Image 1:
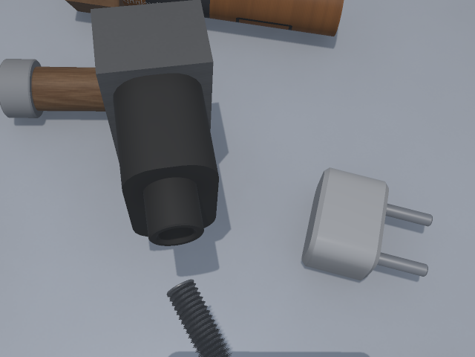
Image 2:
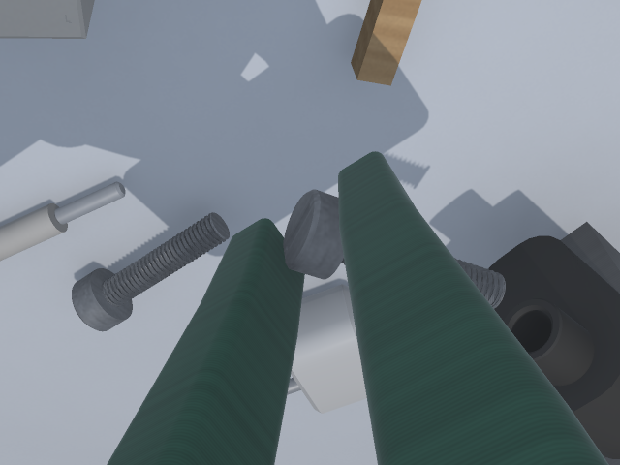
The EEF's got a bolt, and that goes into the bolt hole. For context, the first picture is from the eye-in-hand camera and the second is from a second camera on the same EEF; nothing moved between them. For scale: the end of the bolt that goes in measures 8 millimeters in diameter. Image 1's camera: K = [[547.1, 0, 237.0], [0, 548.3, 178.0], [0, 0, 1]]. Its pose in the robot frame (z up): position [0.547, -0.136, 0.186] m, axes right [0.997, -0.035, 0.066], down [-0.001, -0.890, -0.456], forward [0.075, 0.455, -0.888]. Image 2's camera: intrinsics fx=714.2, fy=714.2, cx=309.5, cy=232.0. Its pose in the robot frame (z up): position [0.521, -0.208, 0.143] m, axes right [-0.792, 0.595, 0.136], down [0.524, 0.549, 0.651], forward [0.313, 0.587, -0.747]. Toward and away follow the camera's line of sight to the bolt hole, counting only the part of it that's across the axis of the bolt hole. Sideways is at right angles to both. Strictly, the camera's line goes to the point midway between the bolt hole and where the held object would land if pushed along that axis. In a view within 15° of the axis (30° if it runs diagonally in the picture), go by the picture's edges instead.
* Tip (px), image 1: (179, 286)
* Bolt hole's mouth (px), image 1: (176, 236)
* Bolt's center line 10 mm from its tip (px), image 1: (198, 322)
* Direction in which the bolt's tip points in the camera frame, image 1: [-0.48, -0.82, 0.30]
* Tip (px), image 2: (493, 291)
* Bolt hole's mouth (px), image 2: (529, 329)
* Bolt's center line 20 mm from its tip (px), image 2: (408, 263)
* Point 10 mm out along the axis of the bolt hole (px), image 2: (501, 309)
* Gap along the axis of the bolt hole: 13 mm
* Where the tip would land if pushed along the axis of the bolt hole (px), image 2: (528, 317)
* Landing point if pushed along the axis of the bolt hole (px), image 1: (173, 240)
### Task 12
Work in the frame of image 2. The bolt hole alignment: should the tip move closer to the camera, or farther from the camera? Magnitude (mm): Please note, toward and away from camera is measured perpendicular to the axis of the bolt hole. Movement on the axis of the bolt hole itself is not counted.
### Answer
2 mm closer
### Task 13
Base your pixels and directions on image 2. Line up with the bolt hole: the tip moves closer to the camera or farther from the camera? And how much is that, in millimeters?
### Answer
2 mm closer
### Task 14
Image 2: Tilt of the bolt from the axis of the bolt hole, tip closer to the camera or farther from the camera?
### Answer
Closer
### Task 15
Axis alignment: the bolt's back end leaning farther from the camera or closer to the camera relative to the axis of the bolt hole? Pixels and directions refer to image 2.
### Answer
Farther
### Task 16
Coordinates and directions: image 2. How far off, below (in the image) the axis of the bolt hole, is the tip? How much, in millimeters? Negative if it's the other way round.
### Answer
-2
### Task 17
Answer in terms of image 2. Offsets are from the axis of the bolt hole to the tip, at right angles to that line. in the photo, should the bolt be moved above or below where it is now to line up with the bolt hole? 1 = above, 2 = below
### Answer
2
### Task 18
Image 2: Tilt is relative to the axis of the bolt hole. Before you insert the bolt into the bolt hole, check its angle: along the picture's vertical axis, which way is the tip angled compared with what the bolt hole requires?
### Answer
Up
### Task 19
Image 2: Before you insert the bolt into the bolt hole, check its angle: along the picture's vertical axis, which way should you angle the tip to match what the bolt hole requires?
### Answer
Down
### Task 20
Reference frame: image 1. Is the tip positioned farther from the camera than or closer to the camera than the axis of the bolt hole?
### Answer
Farther
